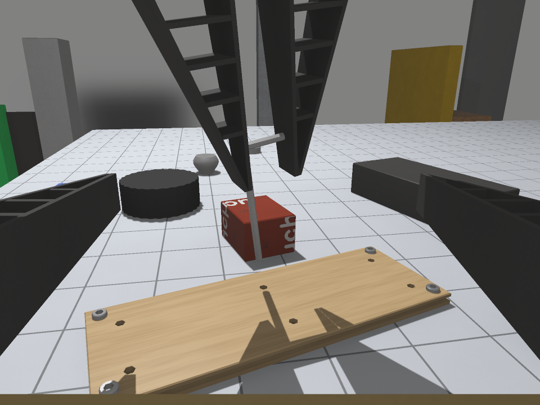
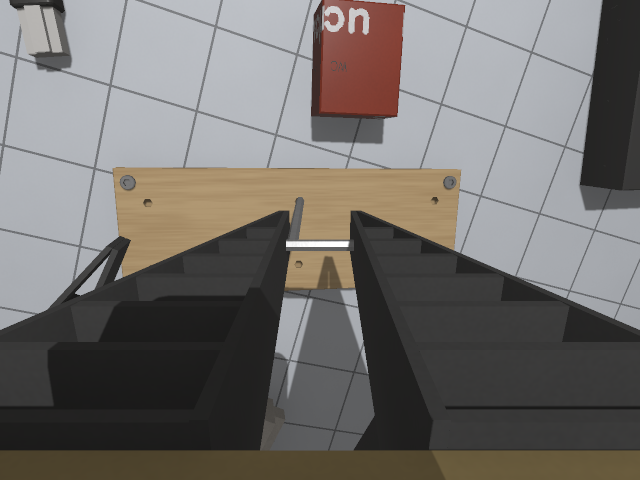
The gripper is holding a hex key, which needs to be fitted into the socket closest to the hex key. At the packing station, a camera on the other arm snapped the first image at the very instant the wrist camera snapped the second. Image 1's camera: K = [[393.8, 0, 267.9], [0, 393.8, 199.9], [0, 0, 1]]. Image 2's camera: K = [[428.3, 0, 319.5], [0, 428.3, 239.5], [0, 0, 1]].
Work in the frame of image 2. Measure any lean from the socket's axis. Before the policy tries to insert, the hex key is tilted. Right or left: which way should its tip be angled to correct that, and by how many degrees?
Left, 9 degrees
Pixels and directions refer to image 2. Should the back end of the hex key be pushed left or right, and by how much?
Right, 9°
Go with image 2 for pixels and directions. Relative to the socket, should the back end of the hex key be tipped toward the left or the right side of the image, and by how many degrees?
Toward the right side, 9 degrees
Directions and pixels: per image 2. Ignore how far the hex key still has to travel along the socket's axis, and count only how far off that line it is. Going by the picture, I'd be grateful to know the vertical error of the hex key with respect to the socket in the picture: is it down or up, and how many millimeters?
Up, 2.4 mm
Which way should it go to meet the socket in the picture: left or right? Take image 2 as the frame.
Right
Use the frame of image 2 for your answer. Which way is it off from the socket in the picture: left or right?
Left
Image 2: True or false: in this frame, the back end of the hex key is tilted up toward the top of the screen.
False
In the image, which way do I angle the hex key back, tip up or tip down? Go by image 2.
Tip down
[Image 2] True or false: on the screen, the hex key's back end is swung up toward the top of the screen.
False
